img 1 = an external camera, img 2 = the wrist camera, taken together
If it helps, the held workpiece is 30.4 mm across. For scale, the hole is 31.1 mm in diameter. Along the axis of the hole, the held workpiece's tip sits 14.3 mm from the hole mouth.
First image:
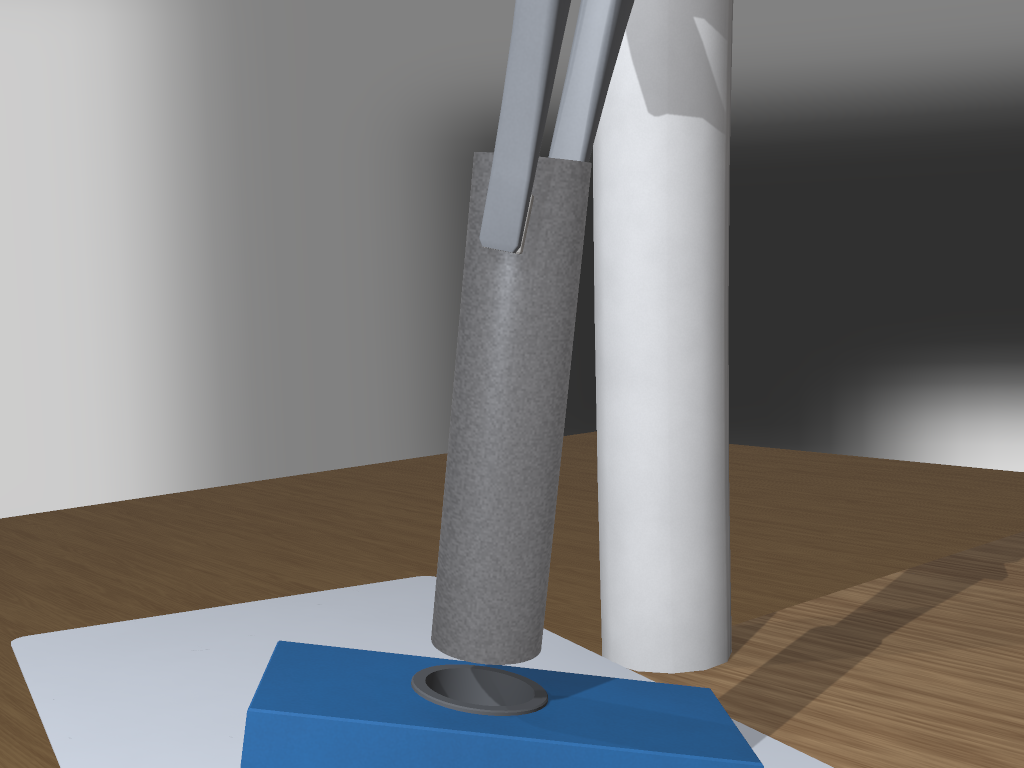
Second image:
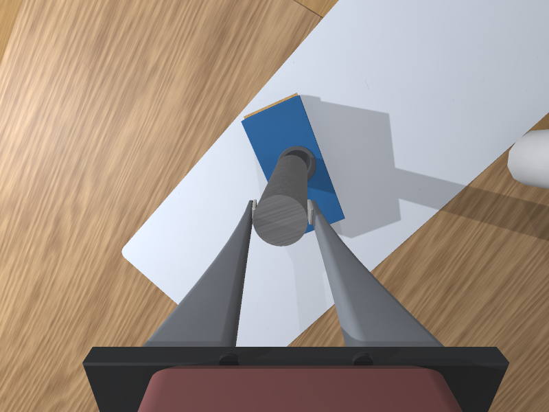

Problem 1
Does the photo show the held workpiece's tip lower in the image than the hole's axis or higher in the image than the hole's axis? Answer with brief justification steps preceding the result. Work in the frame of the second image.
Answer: Tip at [291, 171], hole at [296, 165]
Gap along the axis ≈ 14.3 mm
Pushed straight in, it lands at [290, 167]
Its miss has a component of 2.1 px down in the image
Scale that way ≈ 1.0 px/mm
Offset = 2.1 / 1.0 = 2.1 mm
Answer: Lower
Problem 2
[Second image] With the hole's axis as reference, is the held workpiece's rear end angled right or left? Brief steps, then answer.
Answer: Tip at [291, 171]
50 mm back along its center line: [288, 184]
If it were straight, that would be at [294, 184]
The difference has a component of 5.9 px left
At about 1.26 px/mm, that's 5.9 / 1.26 = 4.7 mm
Its rear end leans asin(4.7 / 50) = 5° that way, so its tip points right
Answer: Left
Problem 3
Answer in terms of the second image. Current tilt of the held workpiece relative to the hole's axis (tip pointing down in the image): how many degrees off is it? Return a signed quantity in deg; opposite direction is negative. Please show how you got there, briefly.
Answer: Tip at [291, 171]
50 mm back along its center line: [288, 184]
If it were straight, that would be at [294, 184]
The difference has a component of 0.3 px up in the image
At about 1.22 px/mm, that's 0.3 / 1.22 = 0.2 mm
Its rear end leans asin(0.2 / 50) = 0° that way
Answer: 0
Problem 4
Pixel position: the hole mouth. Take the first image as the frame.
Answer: [480, 686]
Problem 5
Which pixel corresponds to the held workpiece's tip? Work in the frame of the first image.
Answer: [486, 643]
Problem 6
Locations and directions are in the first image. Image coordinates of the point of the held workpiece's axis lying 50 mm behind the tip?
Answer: [503, 465]
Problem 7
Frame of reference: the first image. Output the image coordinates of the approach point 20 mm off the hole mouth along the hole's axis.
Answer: [489, 616]
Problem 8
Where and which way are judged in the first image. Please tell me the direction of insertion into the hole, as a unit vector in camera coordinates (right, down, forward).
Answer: [-0.13, 0.99, 0.07]
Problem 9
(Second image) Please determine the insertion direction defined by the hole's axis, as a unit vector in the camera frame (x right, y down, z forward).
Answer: [0.01, -0.34, 0.94]
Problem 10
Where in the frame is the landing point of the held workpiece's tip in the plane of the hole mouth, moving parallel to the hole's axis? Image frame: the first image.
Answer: [479, 693]
